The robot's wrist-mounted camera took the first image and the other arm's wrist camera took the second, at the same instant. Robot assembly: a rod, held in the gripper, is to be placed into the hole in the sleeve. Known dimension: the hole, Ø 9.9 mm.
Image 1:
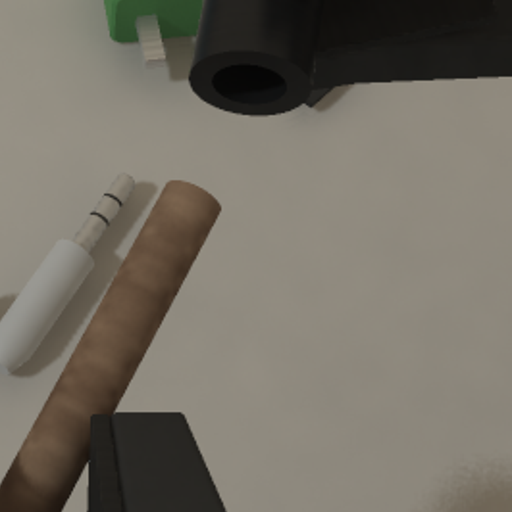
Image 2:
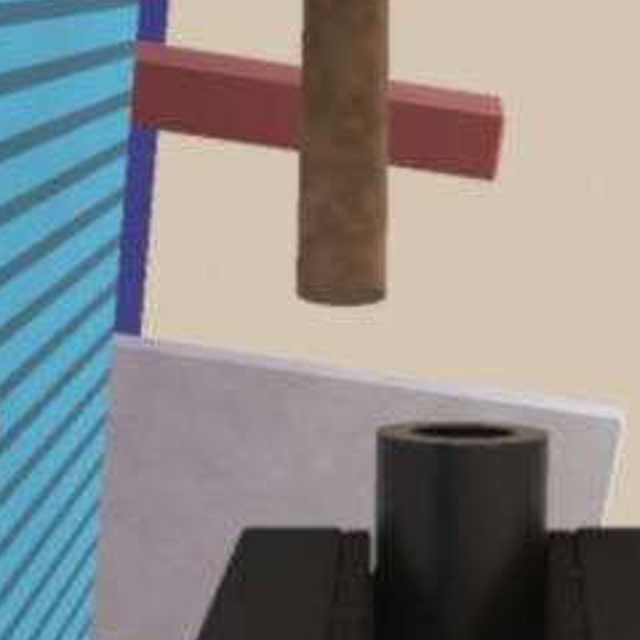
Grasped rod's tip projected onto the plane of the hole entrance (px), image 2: [339, 423]
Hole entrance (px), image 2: [462, 431]

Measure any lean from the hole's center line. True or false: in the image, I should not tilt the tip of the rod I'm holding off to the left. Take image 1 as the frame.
False

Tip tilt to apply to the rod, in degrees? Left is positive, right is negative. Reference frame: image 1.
+17°
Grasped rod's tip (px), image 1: [193, 197]
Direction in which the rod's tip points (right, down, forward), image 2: [0.00, 0.98, -0.21]
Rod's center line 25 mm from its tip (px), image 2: [345, 52]
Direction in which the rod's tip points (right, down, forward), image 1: [0.48, -0.84, 0.24]

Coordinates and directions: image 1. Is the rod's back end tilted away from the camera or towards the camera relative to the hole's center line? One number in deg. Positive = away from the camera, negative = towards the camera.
0
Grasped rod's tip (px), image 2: [341, 295]

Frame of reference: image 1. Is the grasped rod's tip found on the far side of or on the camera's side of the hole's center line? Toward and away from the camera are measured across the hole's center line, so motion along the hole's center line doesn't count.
Far side

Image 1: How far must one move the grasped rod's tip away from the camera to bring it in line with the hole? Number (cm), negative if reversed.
-1.16
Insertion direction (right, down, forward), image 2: [-0.02, 1.00, 0.08]
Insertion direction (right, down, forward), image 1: [0.21, -0.93, 0.31]
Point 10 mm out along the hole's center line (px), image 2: [465, 324]

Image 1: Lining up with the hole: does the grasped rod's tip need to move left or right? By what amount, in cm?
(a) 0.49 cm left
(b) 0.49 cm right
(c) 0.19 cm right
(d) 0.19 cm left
b

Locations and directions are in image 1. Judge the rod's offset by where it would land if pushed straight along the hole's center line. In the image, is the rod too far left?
Yes
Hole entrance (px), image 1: [249, 85]
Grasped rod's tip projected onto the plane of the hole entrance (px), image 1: [206, 121]
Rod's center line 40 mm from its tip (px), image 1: [59, 444]
